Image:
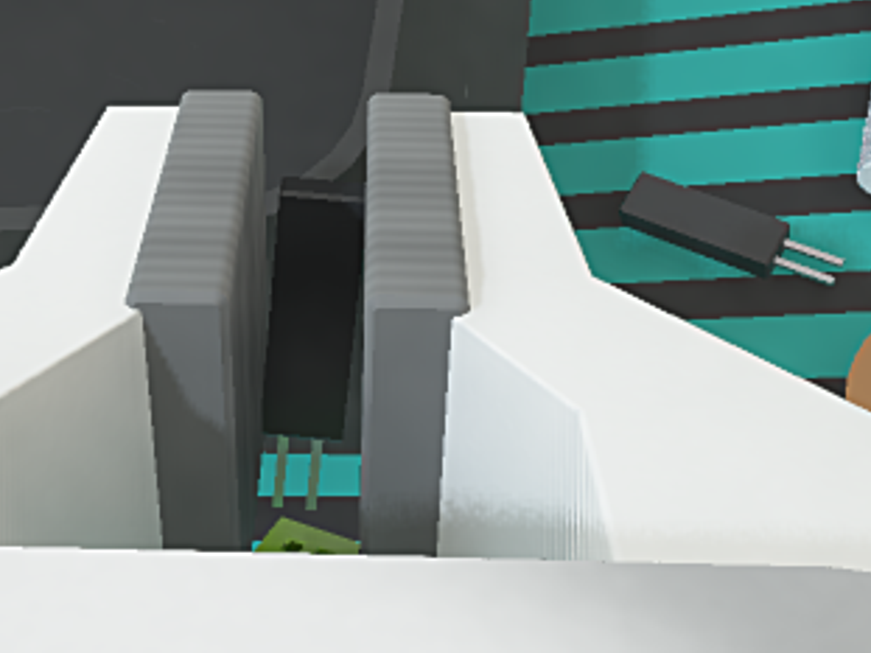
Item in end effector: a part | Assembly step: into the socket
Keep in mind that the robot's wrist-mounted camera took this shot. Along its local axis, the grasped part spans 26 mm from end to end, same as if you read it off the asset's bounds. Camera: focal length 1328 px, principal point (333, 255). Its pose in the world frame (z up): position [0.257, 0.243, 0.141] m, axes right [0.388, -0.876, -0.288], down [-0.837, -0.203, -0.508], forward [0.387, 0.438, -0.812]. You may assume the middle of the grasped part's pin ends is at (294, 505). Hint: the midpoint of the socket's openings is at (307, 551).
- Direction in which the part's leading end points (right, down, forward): [-0.09, 0.92, 0.38]
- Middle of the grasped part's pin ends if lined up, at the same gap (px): (305, 529)
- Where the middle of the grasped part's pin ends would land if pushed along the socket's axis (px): (296, 526)
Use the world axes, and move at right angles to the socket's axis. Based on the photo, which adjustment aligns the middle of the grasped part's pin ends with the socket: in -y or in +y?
-y
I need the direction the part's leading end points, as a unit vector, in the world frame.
[-0.66, 0.06, -0.75]
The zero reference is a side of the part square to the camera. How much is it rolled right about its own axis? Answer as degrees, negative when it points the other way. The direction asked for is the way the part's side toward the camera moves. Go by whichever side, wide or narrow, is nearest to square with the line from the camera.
0
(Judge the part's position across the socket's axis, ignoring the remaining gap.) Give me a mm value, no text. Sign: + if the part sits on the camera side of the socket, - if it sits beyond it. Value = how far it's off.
-2.8
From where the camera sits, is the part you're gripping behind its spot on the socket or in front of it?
Behind
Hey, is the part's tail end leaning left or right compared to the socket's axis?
Right
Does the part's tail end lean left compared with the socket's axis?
No
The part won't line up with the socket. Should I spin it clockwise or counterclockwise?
Spin it 27° clockwise.
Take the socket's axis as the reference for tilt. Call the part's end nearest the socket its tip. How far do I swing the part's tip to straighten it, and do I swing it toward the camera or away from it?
8°, away from the camera
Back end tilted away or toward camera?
away
